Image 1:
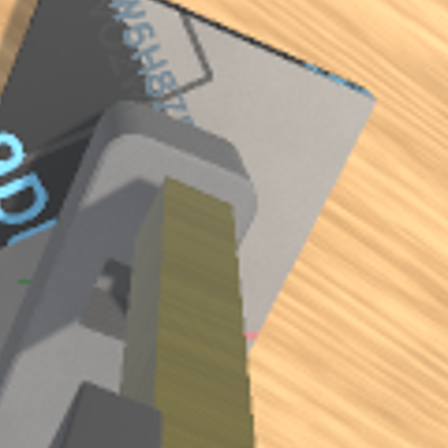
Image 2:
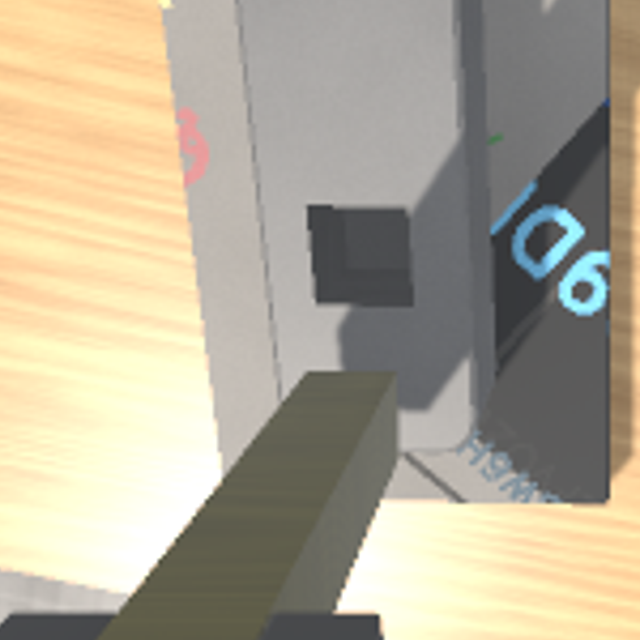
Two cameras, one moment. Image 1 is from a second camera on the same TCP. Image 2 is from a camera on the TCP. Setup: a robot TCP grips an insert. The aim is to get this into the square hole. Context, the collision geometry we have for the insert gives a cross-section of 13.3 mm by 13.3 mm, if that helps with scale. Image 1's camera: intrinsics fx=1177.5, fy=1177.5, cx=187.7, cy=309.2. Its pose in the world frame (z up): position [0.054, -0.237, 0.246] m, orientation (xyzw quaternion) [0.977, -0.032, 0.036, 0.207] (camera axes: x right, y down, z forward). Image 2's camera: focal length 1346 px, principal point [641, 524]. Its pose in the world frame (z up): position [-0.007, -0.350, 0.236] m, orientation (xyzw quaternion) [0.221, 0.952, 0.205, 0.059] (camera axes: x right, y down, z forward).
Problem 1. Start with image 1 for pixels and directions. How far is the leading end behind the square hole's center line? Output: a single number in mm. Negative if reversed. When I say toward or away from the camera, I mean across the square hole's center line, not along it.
-18.2
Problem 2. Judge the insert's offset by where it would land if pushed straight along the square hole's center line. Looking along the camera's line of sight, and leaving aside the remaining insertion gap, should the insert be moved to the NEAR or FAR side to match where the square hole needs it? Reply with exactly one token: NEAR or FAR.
FAR
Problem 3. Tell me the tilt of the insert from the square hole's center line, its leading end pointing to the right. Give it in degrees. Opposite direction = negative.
5
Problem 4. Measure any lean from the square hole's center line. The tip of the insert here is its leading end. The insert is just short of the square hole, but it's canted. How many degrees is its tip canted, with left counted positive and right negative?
-5°
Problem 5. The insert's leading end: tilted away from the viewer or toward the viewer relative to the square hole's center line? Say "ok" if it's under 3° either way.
ok
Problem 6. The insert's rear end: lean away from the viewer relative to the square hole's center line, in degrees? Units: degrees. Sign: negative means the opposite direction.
2
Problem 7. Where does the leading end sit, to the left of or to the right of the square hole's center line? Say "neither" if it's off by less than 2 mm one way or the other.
Right
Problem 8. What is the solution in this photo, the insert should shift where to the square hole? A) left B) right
A
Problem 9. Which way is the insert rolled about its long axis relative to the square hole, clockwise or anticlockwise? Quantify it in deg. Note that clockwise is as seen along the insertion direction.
Clockwise, 1°
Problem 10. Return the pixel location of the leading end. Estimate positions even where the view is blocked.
[183, 220]
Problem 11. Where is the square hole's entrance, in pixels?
[129, 305]
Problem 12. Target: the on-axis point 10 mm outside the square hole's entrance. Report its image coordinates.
[131, 326]
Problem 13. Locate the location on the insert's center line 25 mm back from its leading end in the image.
[183, 277]
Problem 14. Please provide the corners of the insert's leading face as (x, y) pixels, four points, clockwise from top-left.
[167, 177], [229, 205], [200, 261], [139, 235]
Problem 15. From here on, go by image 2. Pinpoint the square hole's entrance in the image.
[360, 256]
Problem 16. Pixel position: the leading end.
[354, 413]
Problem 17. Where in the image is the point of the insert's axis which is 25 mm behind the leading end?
[325, 464]
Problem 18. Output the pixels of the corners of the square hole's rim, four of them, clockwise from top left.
[305, 205], [407, 206], [414, 306], [315, 305]
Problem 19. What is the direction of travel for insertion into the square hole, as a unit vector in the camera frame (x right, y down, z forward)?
[0.02, -0.42, 0.91]
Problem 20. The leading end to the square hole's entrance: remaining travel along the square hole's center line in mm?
7.6 mm
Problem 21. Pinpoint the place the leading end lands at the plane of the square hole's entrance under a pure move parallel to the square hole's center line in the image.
[365, 396]
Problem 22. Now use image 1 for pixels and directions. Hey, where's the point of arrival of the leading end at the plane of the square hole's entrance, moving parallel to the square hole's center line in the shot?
[180, 206]
